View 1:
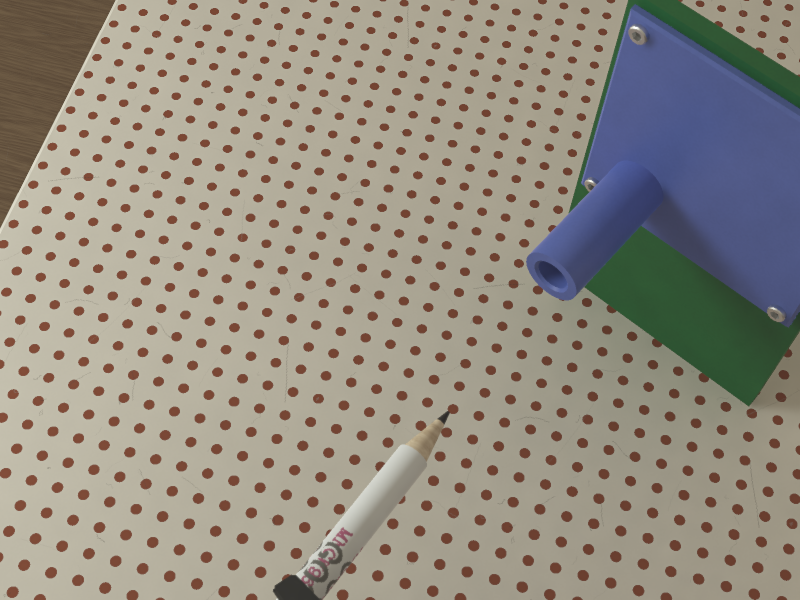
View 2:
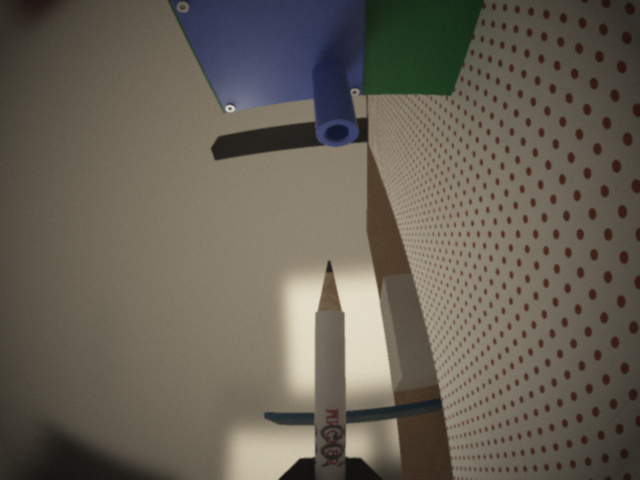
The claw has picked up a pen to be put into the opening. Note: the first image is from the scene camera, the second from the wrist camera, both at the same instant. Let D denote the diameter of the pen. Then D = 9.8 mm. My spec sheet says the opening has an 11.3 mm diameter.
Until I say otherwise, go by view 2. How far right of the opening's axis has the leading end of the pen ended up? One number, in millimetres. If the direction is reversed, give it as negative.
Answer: -8.2

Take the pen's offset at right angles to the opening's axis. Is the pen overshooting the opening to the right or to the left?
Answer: left

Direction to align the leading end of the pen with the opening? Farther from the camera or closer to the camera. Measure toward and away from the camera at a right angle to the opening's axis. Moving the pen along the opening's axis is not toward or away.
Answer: Farther

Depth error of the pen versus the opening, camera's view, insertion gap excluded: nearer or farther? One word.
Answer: nearer

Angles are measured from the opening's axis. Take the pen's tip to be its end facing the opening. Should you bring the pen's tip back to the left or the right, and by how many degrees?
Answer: The left, 3°

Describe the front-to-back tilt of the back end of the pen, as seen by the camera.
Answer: Leaning toward the camera
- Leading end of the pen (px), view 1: (448, 412)
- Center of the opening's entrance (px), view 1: (551, 276)
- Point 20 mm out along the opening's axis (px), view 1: (512, 317)
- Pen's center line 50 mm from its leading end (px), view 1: (345, 541)
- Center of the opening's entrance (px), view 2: (337, 133)
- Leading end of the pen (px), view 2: (329, 261)
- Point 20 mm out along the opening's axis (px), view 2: (342, 169)
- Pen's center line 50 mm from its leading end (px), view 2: (330, 410)
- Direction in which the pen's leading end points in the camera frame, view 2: [0.00, -0.92, 0.40]
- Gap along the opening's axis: 61.3 mm
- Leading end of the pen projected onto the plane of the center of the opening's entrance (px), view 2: (318, 124)
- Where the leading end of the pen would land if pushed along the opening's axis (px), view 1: (574, 277)

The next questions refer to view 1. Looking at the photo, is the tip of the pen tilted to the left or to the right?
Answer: To the left.

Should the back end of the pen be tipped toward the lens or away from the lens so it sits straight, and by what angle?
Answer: Away from the lens, 4°

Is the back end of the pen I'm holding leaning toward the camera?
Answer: Yes.
